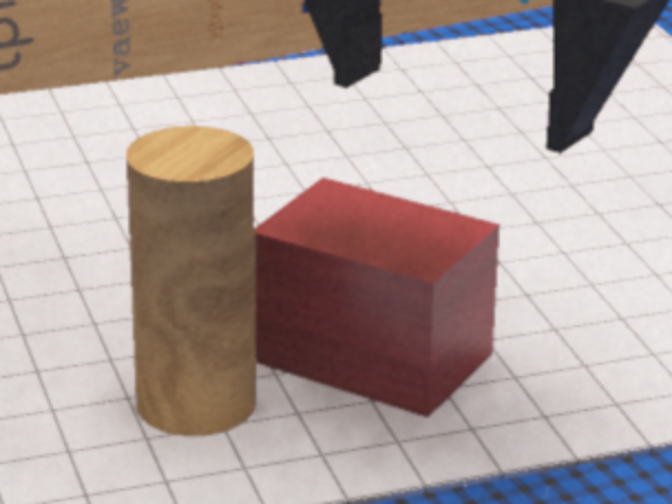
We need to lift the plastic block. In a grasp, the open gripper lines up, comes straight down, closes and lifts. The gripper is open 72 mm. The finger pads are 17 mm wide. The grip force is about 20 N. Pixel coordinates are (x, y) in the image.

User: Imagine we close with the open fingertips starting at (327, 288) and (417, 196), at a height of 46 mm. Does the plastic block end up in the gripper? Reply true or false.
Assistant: true
